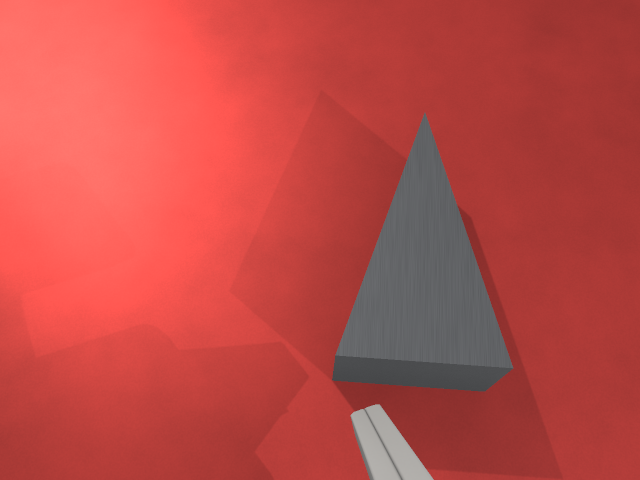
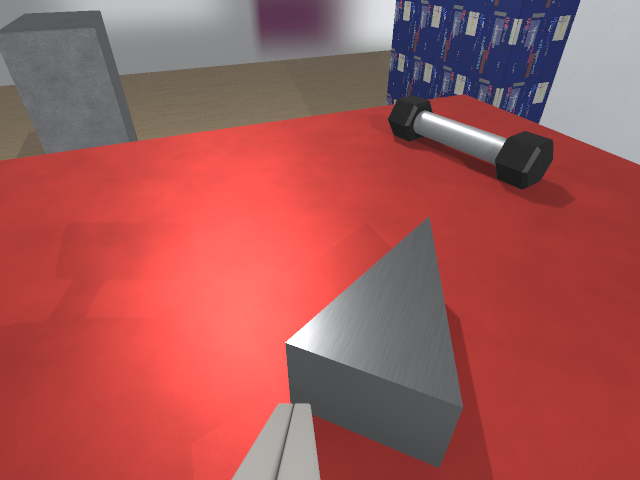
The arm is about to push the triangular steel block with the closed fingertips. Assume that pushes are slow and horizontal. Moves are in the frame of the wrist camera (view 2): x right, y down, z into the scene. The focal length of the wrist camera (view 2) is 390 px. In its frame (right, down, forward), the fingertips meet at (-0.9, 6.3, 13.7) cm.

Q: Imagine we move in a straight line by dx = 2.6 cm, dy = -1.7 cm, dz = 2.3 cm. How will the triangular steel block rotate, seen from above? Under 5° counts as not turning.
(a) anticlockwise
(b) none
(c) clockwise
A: b

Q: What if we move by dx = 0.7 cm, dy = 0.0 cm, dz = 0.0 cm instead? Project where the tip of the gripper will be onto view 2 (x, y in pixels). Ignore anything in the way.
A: (315, 418)

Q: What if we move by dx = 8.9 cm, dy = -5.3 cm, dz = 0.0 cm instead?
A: (549, 268)

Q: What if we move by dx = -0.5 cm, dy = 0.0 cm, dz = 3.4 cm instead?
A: (287, 382)

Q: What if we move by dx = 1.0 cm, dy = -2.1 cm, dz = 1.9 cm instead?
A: (322, 344)

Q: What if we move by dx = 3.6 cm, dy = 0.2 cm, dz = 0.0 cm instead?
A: (395, 423)

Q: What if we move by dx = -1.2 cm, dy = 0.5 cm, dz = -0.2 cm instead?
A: (260, 435)
